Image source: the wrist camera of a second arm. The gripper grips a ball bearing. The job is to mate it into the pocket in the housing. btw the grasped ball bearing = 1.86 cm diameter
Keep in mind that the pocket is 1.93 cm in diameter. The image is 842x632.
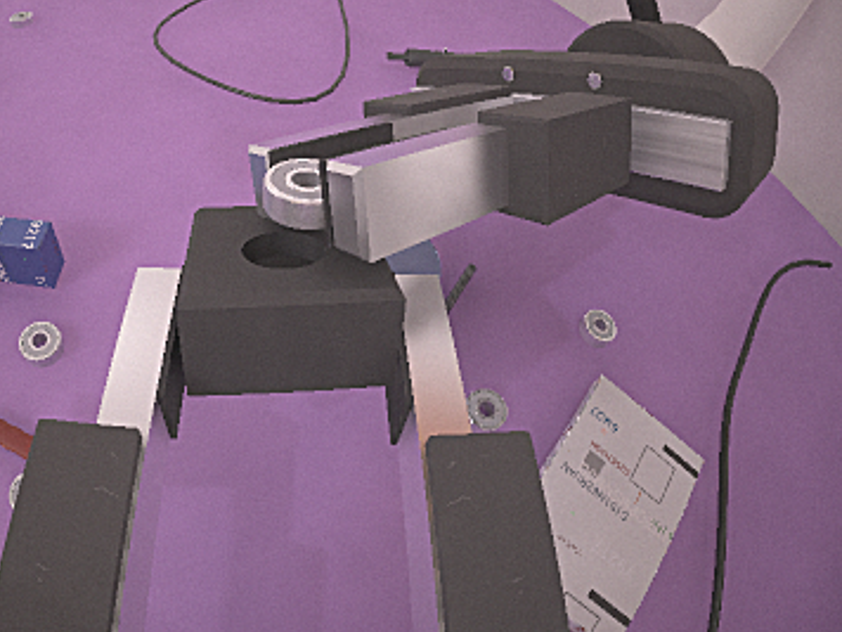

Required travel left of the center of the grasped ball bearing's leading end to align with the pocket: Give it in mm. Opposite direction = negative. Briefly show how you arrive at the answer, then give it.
Leading end at (305, 204), pocket at (283, 249)
Gap along the axis ≈ 10.6 mm
Pushed straight in, it lands at (305, 247)
Its miss has a component of 21.3 px right
Scale that way ≈ 4.37 px/mm
Offset = 21.3 / 4.37 = 4.9 mm
Answer: 4.9
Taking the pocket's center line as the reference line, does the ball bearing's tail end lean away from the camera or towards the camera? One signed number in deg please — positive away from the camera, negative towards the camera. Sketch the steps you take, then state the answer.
If it were straight, the ball bearing would be seen about 68° from end-on
It's seen about 56° from end-on
Its tail end leans 68 - 56 = 12° towards the camera, so its leading end points away from the camera
Answer: -12
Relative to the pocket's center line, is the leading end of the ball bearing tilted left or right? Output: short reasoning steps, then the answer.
Leading end at (305, 204)
10 mm back along its center line: (308, 165)
If it were straight, that would be at (305, 161)
The difference has a component of 2.4 px right
At about 4.7 px/mm, that's 2.4 / 4.7 = 0.5 mm
Its tail end leans asin(0.5 / 10) = 3° that way, so its leading end points left
Answer: left
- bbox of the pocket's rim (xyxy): [241, 231, 325, 269]
